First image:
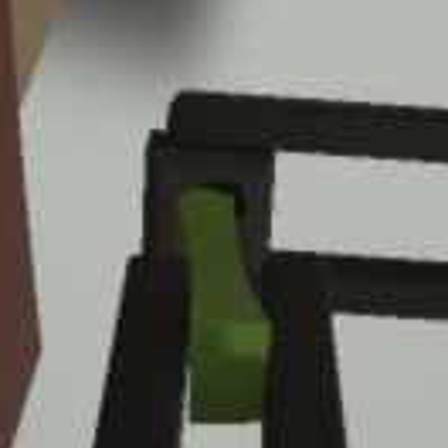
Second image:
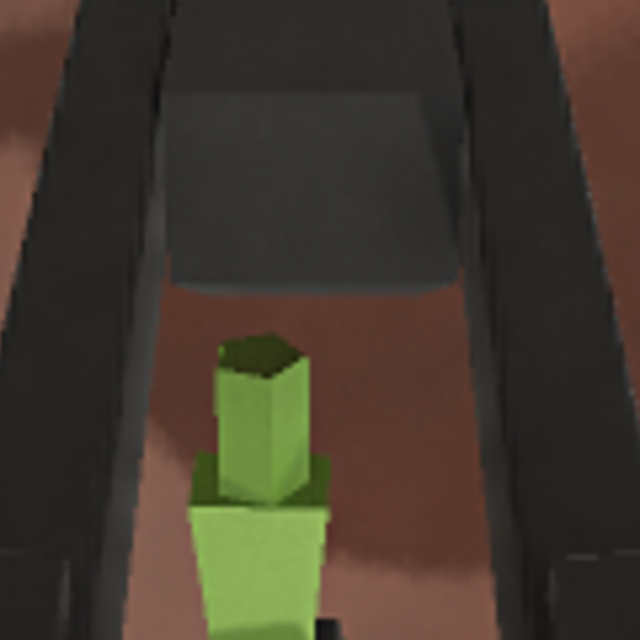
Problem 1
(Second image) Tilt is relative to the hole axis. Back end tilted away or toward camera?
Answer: toward
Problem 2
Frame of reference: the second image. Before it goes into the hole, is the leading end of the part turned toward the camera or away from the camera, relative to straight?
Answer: away
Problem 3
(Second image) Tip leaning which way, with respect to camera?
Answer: Away from the camera.
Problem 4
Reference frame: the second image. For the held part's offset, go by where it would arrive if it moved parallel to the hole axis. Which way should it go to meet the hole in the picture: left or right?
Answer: Right
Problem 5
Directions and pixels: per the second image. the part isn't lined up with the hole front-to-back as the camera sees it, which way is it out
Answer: back, away from the camera
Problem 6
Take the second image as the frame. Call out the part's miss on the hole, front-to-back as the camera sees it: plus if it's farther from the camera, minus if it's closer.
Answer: +3.0 mm
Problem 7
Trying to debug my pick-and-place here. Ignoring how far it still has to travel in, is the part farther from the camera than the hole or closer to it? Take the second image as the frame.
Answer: Farther
